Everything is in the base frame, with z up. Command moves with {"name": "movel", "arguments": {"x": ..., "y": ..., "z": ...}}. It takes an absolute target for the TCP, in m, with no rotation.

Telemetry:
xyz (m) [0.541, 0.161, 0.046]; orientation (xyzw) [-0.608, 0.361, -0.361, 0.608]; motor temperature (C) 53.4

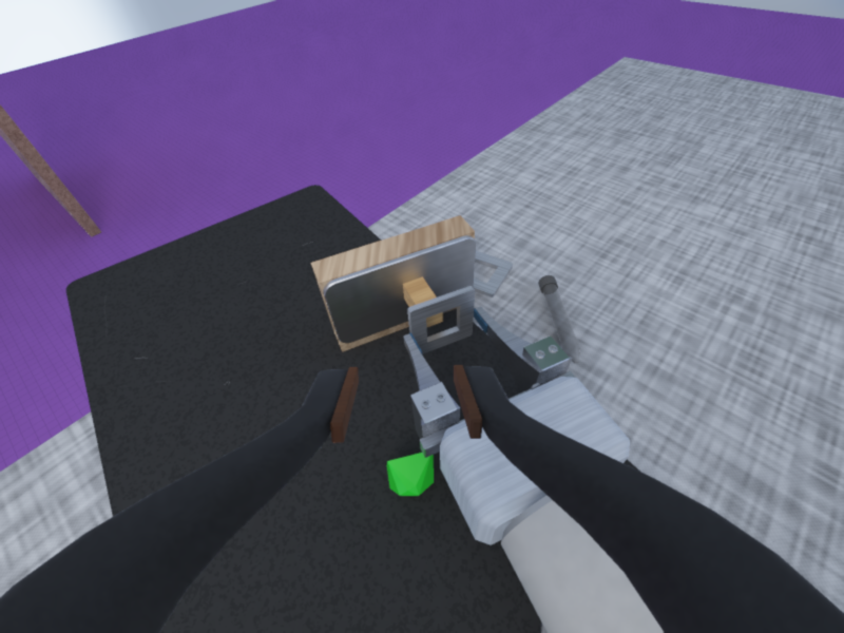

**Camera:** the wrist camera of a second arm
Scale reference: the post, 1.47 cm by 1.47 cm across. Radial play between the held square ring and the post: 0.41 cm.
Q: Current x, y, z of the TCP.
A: [0.541, 0.161, 0.046]
